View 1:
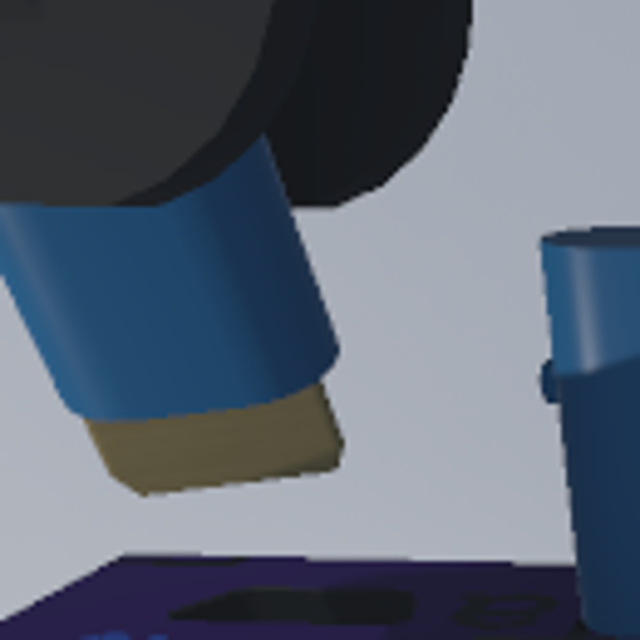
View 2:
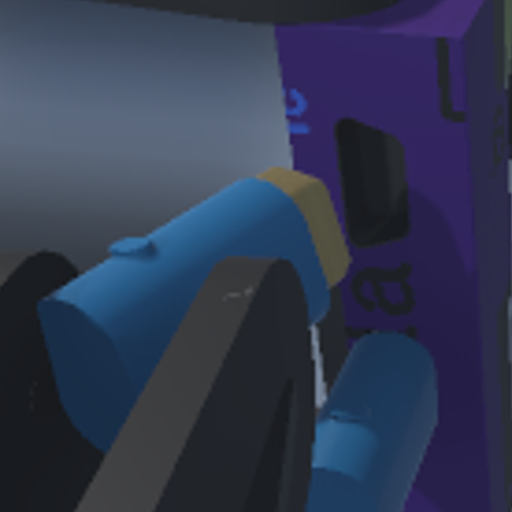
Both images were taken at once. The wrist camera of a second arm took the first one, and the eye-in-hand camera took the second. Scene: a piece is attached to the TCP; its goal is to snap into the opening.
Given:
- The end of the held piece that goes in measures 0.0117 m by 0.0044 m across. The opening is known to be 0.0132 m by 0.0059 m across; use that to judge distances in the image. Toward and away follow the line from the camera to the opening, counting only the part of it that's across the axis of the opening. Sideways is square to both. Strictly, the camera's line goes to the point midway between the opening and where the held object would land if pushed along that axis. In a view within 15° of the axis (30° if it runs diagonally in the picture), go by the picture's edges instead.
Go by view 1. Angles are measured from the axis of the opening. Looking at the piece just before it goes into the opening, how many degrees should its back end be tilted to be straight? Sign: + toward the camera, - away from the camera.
-17°
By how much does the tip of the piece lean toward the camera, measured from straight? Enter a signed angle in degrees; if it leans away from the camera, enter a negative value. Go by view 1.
-17°
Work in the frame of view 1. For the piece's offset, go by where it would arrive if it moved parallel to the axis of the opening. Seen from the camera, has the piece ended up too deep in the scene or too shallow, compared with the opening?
Too shallow
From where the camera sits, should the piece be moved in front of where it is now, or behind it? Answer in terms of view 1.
behind
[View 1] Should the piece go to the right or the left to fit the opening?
It should go to the right.
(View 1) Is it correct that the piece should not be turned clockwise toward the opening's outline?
No
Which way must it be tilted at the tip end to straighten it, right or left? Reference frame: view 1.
left
